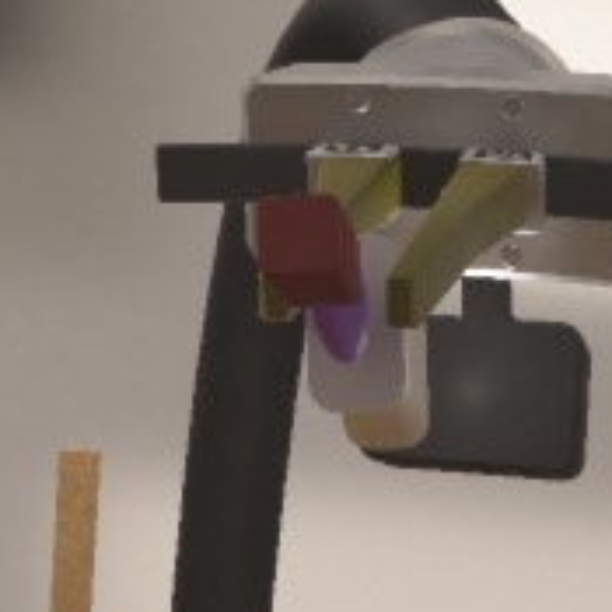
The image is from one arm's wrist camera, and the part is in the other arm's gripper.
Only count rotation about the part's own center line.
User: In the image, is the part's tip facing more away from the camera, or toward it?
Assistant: toward

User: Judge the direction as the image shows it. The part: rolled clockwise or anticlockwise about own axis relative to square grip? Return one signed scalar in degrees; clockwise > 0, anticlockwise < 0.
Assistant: -6

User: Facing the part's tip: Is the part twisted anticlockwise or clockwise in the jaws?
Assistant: anticlockwise

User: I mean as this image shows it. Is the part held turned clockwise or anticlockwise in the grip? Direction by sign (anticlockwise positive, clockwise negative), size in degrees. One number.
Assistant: 6
